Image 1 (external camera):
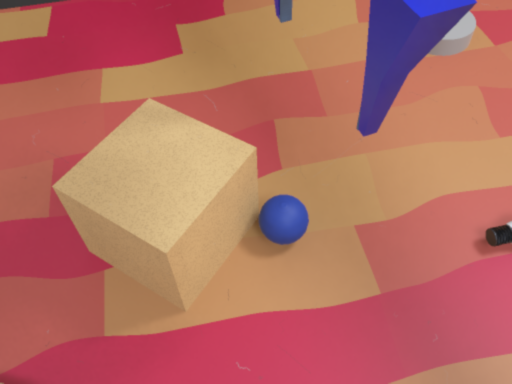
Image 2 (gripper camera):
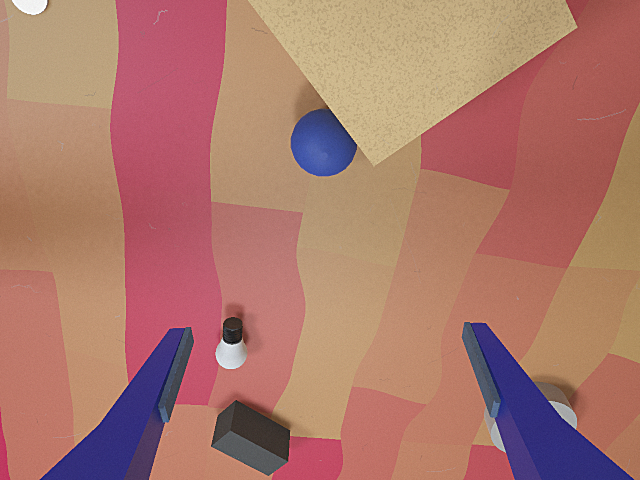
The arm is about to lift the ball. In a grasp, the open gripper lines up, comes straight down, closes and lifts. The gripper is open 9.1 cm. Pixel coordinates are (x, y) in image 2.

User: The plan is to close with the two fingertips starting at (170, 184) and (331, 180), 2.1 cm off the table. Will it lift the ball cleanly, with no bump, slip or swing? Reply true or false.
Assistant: false
